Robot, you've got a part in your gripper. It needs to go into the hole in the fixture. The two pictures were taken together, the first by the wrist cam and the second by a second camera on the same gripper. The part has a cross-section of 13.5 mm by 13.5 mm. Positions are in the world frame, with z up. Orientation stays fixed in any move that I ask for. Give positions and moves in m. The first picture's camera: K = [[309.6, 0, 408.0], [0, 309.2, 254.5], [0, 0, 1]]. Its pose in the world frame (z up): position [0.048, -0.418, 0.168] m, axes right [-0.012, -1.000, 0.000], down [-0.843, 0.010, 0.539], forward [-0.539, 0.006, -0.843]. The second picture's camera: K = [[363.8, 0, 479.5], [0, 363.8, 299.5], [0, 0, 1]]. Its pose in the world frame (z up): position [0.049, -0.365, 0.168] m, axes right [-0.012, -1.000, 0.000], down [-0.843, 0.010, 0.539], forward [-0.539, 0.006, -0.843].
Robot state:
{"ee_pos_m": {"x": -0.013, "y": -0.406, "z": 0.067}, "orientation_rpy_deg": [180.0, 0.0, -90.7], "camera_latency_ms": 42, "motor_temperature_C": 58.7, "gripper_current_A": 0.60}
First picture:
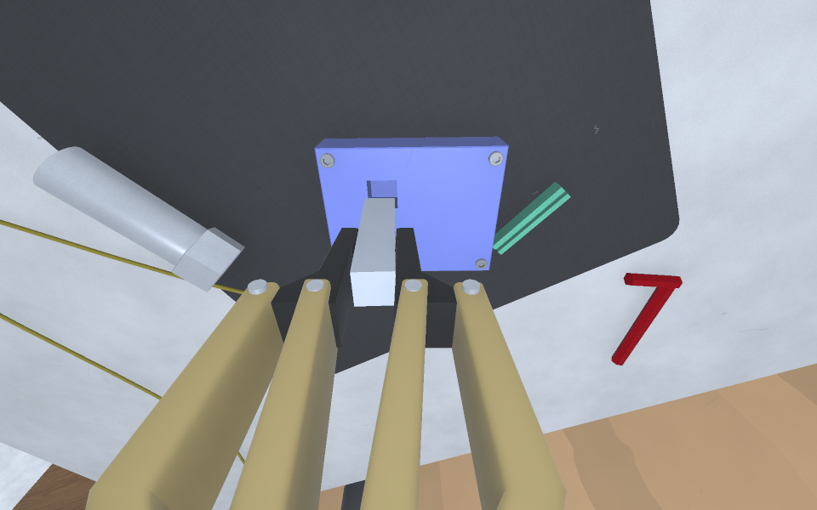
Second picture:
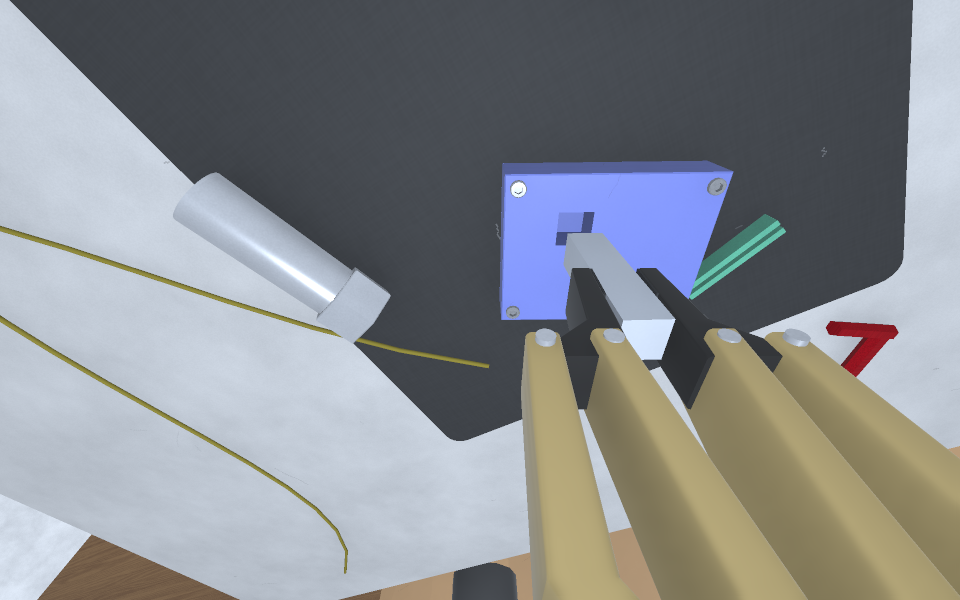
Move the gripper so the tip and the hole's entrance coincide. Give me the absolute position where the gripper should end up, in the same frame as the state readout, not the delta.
{"x": -0.011, "y": -0.406, "z": 0.052}
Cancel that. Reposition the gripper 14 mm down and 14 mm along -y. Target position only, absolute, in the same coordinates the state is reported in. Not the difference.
{"x": -0.013, "y": -0.420, "z": 0.053}
